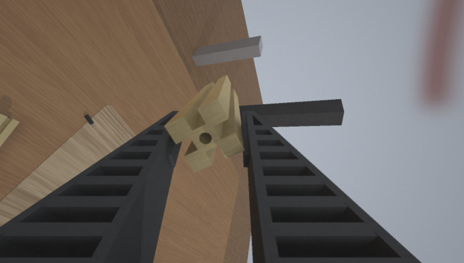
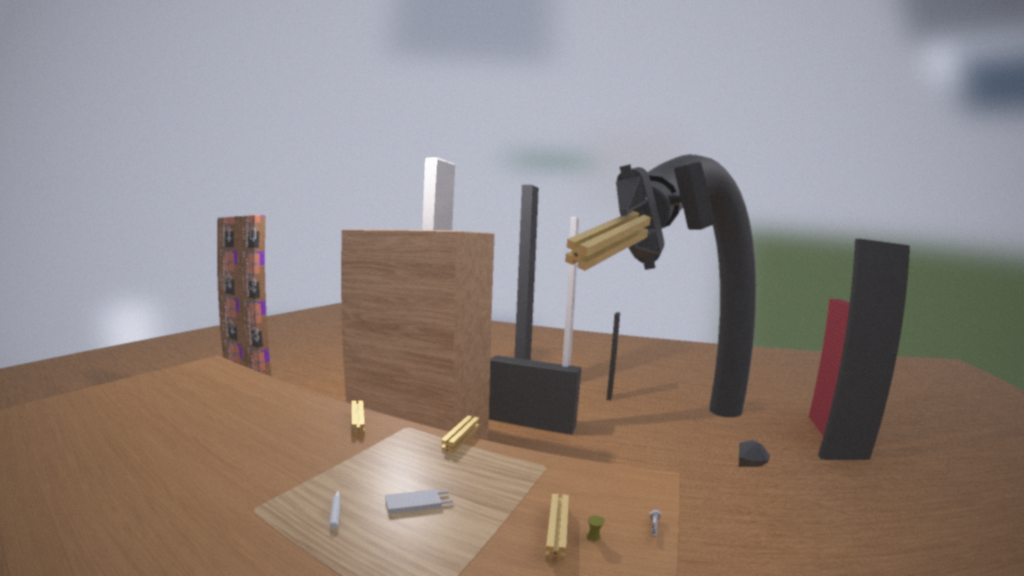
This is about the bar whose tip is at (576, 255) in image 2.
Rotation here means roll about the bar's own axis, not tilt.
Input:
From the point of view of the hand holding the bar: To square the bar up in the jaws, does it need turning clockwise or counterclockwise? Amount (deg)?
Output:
Clockwise, 26.4 degrees

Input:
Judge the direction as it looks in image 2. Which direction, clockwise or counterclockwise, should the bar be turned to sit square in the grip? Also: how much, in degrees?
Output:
Counterclockwise, 26.4 degrees

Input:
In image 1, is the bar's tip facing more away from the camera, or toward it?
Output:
Away
